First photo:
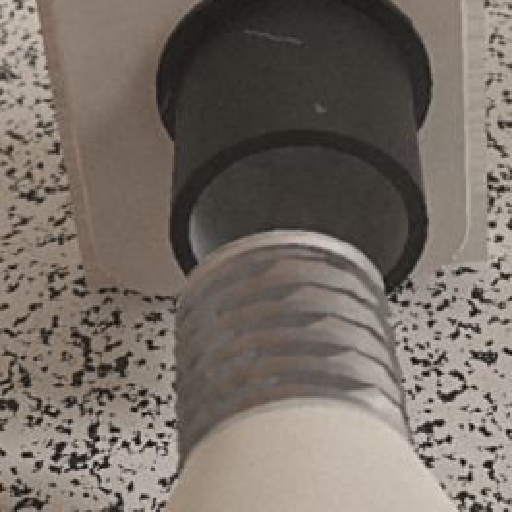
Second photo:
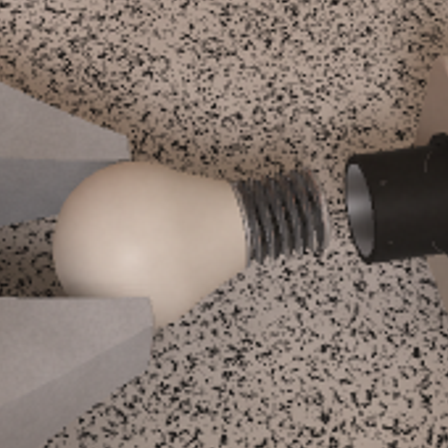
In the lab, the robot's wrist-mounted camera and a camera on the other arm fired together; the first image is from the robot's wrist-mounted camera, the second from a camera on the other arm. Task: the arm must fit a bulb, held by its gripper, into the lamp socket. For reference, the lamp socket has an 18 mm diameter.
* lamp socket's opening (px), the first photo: (299, 230)
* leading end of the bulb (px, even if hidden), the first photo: (280, 303)
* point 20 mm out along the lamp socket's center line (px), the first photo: (305, 428)
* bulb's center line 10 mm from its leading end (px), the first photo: (290, 407)
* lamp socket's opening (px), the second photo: (359, 209)
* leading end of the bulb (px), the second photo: (317, 207)
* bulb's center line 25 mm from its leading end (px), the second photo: (194, 233)
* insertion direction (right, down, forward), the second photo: [0.98, -0.10, 0.17]
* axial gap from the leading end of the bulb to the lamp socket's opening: 8.1 mm
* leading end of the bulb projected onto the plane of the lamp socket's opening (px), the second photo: (357, 202)
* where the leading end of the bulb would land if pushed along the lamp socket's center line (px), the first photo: (279, 230)
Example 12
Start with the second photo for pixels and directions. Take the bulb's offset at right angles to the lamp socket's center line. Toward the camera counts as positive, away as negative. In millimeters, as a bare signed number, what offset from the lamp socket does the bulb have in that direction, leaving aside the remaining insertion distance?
-0.8
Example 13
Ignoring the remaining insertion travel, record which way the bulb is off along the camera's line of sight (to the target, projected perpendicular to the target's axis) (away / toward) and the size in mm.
Away, 0.8 mm
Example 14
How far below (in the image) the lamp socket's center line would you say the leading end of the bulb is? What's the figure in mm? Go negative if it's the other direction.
-1.4
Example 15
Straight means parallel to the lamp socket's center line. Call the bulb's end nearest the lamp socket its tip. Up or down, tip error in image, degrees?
Up 3.6°
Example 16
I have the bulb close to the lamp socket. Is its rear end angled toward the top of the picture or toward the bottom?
Bottom
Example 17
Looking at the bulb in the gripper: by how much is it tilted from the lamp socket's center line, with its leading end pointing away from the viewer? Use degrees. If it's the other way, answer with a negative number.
0.9
